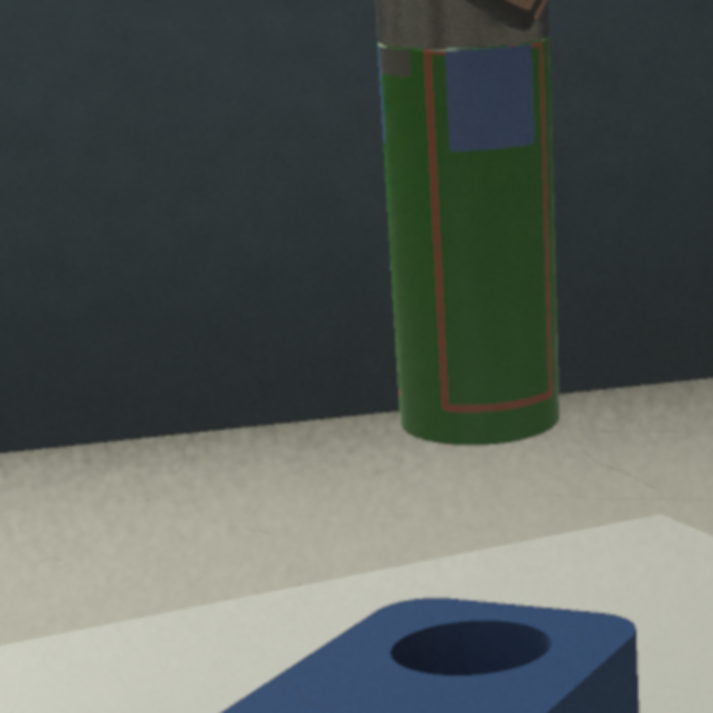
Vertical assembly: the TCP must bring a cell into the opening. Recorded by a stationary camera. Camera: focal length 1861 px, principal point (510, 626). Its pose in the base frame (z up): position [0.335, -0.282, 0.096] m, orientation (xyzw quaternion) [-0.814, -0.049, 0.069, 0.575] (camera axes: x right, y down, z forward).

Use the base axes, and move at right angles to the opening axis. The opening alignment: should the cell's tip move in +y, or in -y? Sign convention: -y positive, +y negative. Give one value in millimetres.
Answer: -1.6

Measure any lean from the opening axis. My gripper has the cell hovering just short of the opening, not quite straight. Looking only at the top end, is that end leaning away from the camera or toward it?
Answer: Toward the camera.

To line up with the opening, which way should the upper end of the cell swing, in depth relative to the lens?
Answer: Away from the lens

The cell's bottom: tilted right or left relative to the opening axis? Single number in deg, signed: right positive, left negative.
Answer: -1

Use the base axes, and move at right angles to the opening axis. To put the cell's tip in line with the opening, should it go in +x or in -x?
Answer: -x

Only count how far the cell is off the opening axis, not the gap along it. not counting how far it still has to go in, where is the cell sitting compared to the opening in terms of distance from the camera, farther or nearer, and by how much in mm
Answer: nearer, 2.2 mm

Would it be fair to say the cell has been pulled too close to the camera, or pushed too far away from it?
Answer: pulled

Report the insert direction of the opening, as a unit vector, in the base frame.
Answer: [0.00, 0.00, -1.00]

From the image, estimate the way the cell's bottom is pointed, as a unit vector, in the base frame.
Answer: [-0.03, 0.07, -1.00]
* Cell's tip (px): (480, 423)
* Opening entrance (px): (470, 646)
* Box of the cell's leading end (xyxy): [401, 400, 559, 448]
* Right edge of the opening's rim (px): (551, 641)
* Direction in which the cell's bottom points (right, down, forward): [0.04, 0.92, 0.40]
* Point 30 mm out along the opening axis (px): (454, 404)
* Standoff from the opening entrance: 28.0 mm
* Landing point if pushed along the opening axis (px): (494, 651)
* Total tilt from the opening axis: 4 deg
